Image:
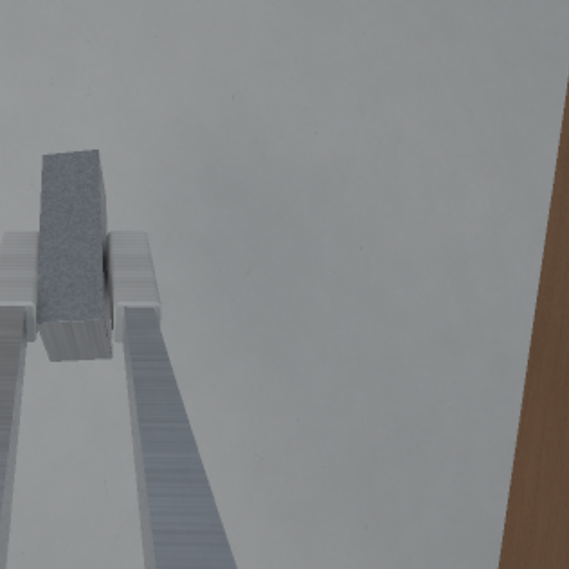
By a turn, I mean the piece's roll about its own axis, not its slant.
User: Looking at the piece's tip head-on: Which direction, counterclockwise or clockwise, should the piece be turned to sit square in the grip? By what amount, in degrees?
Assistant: 8 deg counterclockwise

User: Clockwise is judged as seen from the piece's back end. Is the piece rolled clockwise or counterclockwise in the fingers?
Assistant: counterclockwise
